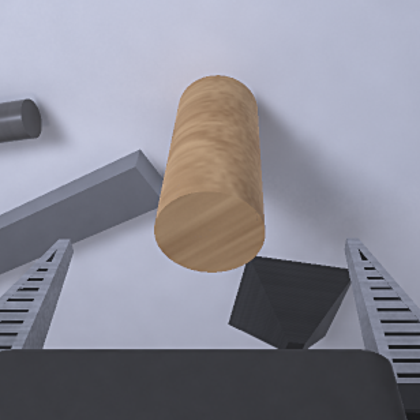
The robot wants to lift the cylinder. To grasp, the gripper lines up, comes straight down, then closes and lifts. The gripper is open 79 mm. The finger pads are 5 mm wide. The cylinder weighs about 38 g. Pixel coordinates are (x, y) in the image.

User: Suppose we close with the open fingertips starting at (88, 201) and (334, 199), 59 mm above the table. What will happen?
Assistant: It's held firmly, and lifts cleanly.
